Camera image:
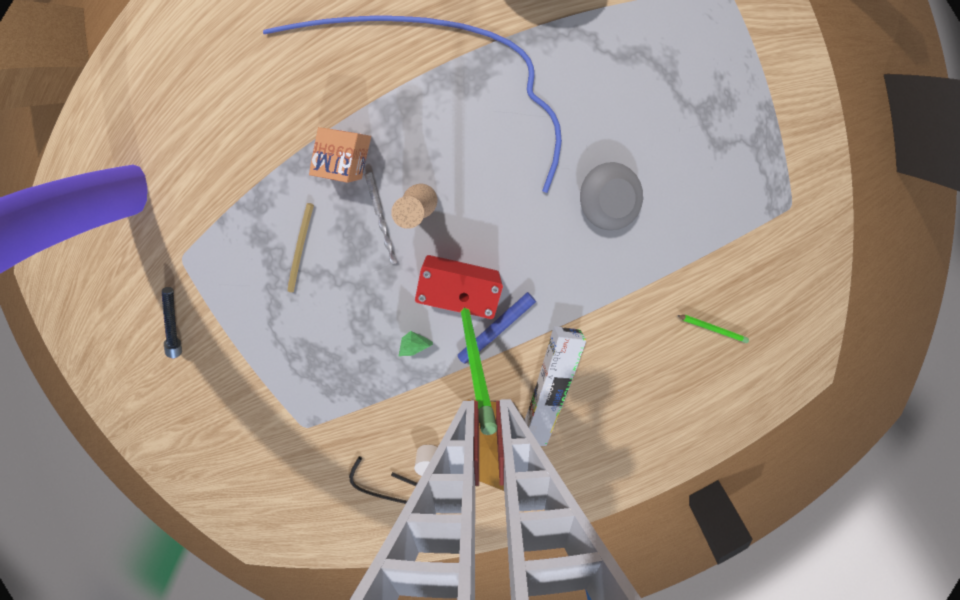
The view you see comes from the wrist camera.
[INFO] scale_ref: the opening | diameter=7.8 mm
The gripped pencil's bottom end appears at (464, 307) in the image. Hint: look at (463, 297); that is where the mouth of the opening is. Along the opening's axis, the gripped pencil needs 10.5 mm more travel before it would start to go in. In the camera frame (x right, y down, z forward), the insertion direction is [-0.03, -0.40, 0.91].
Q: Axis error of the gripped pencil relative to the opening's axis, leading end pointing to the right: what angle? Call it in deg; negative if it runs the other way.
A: -5

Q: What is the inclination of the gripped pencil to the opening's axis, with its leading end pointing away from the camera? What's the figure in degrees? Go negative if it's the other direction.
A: 2

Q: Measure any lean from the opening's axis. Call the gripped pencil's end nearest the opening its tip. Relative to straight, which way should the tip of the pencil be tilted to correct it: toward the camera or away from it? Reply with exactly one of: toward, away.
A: toward

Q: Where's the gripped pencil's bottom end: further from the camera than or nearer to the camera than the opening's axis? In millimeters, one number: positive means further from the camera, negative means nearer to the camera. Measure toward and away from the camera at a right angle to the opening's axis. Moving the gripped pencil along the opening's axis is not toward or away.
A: 3.6
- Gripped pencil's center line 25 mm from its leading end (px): (467, 322)
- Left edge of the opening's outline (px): (458, 297)
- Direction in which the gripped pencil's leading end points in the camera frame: [-0.12, -0.38, 0.92]
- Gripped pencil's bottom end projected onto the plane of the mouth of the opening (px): (464, 301)
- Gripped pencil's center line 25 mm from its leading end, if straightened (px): (464, 323)
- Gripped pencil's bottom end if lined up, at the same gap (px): (463, 303)
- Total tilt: 5 degrees
